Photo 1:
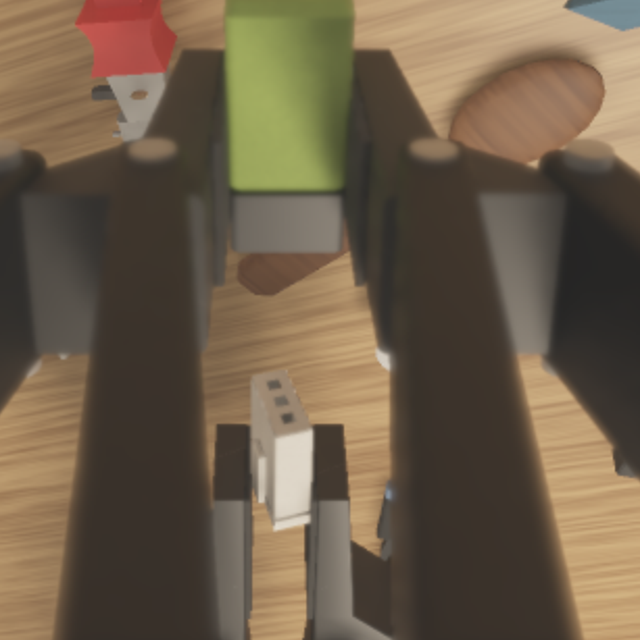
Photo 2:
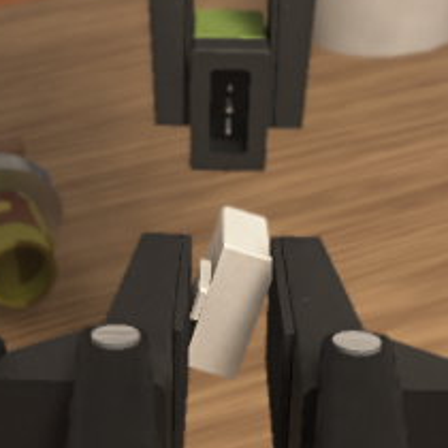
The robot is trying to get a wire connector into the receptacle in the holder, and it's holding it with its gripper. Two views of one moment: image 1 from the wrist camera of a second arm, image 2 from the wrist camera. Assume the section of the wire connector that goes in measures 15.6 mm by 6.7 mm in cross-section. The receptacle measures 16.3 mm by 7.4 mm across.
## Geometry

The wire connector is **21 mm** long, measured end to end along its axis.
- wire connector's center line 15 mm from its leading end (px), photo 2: (229, 296)
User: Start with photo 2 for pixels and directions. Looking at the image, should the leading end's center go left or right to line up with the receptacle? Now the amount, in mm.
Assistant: 1 mm right
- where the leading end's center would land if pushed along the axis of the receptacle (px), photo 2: (226, 148)
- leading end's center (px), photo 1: (281, 401)
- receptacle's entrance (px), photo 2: (229, 112)
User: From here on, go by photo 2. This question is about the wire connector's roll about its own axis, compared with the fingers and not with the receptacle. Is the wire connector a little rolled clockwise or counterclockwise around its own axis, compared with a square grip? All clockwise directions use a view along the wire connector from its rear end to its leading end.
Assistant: clockwise
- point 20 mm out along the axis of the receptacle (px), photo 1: (284, 302)
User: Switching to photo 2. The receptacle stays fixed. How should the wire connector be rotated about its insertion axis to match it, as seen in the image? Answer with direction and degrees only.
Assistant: counterclockwise 17 degrees
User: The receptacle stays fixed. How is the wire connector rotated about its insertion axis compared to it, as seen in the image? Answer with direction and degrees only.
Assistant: clockwise 17 degrees
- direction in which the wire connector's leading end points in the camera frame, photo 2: [0.02, -0.35, 0.93]
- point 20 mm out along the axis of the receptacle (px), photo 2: (230, 147)
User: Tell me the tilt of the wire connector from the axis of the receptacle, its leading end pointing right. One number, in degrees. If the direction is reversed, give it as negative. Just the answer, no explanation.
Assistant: 0
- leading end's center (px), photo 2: (228, 259)
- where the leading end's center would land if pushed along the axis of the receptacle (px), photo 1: (283, 167)
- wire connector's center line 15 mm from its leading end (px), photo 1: (280, 463)
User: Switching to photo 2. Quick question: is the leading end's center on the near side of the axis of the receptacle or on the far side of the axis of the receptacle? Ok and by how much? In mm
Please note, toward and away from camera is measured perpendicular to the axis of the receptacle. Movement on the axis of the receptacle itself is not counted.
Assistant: 7 mm to the far side
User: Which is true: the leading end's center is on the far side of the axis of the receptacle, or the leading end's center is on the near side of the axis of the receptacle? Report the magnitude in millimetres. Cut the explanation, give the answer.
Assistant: 7 mm to the far side
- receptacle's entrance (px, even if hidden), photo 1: (285, 197)
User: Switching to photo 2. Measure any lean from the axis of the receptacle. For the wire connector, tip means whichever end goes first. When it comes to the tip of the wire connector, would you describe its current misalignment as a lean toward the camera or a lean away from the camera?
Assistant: Away
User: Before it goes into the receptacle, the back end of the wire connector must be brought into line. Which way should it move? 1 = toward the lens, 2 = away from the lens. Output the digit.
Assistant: 2
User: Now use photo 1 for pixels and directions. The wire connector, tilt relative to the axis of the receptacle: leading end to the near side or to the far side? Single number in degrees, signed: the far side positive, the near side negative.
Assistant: 5
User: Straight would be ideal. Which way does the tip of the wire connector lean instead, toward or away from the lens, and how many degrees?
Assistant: Away from the lens, 5°
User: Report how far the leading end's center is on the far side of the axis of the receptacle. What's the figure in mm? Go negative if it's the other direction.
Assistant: 7
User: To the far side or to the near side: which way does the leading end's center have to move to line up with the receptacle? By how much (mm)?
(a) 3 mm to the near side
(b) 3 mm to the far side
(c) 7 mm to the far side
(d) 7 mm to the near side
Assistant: d
